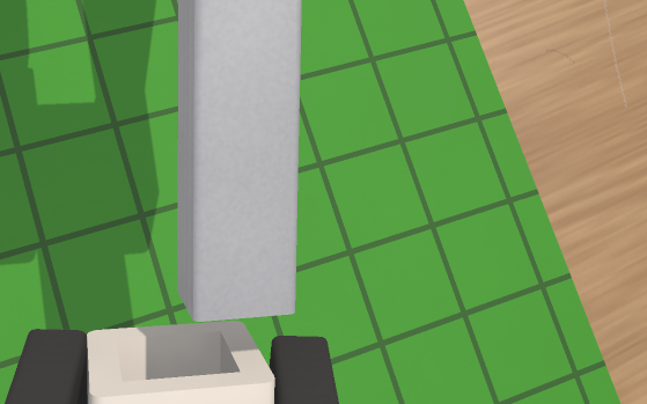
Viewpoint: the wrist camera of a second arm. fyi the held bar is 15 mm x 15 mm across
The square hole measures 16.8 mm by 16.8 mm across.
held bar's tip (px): (234, 301)
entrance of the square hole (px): (175, 354)
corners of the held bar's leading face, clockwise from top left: (176, 289), (269, 282), (297, 313), (193, 322)
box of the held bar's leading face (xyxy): [176, 282, 297, 322]
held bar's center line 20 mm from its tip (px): (235, 169)
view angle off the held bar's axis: 71°
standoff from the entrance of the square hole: 8.5 mm
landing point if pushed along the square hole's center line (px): (233, 355)
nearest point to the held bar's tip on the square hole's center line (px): (175, 299)
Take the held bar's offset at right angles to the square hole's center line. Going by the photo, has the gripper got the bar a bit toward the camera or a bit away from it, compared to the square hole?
A bit toward the camera, 0.9 mm.
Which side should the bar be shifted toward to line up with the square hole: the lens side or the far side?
the far side
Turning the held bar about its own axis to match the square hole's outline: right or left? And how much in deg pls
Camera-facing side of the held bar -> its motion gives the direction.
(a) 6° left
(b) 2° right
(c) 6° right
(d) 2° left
d
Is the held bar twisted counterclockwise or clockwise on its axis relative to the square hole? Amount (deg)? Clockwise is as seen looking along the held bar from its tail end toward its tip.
2° counterclockwise
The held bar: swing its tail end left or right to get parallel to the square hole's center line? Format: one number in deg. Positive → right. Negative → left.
0
